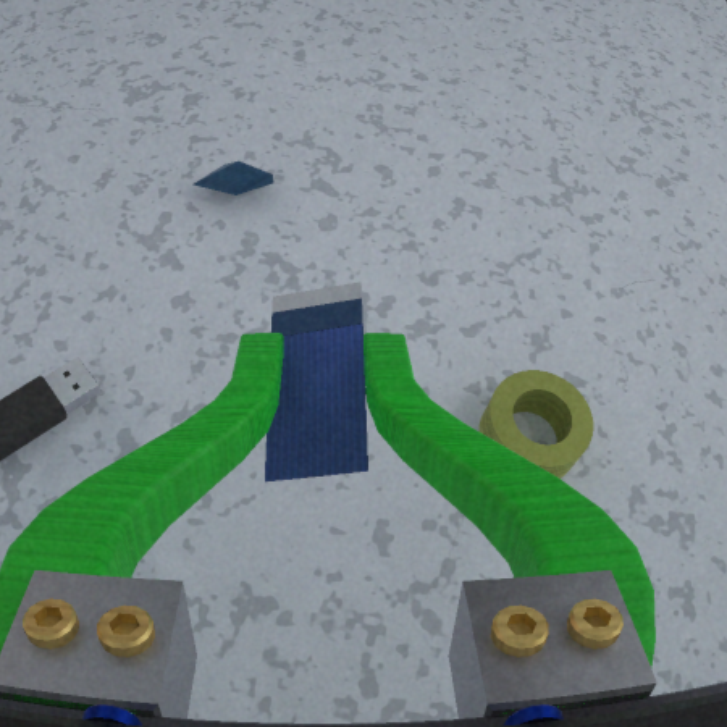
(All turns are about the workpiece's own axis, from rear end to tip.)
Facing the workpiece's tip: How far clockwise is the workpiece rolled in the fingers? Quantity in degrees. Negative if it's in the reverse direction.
+15.2
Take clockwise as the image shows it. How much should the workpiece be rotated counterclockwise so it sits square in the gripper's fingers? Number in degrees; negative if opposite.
-15.2
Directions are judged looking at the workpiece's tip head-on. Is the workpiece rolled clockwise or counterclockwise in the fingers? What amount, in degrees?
15.2 degrees clockwise
